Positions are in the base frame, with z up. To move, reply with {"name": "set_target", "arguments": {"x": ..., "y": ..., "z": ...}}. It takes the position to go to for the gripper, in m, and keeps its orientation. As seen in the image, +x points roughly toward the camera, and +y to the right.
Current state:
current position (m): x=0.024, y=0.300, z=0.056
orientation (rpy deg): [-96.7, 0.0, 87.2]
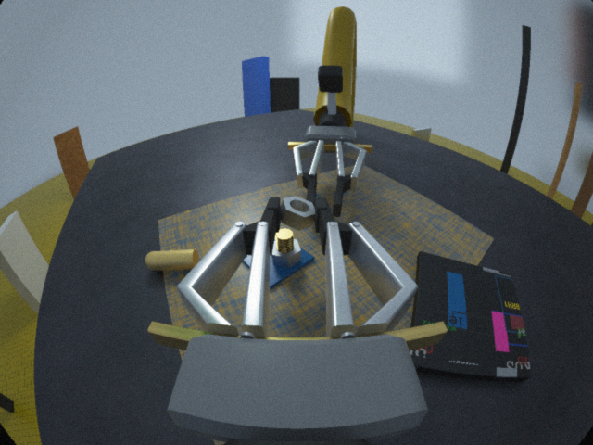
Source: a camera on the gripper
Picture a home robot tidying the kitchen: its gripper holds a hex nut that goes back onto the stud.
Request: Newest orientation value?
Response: [-96.7, 0.0, 87.2]

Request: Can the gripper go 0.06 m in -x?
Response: {"name": "set_target", "arguments": {"x": -0.036, "y": 0.300, "z": 0.056}}
